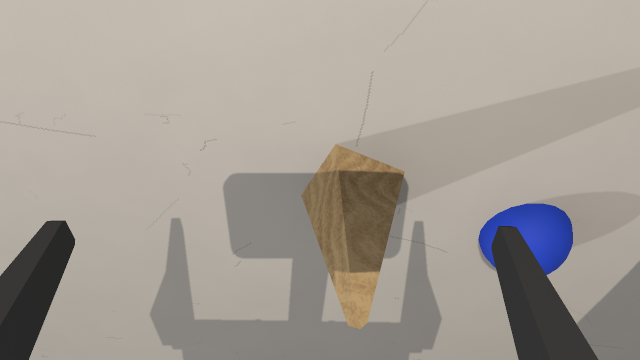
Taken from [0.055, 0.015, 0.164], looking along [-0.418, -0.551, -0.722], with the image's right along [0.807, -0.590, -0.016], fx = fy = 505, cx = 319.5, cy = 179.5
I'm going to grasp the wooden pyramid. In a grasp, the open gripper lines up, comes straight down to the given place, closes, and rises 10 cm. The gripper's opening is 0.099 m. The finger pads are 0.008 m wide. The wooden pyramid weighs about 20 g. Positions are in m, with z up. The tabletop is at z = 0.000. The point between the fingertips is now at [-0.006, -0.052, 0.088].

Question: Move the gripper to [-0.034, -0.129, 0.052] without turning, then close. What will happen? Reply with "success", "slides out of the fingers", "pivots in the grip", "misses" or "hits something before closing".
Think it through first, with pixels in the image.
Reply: Open fingertips: [233, 291] and [485, 295]
Their height above the table: 0.052 m
Way in: clear.
The fingers overlap it by 0.011 m from their tips.
They meet a corner or a slope.
That's too steep for friction to hold.
Answer: slides out of the fingers

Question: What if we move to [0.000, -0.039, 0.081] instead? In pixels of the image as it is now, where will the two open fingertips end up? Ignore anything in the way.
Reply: [47, 165] and [489, 170]

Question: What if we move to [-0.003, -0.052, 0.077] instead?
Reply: [95, 190] and [496, 194]
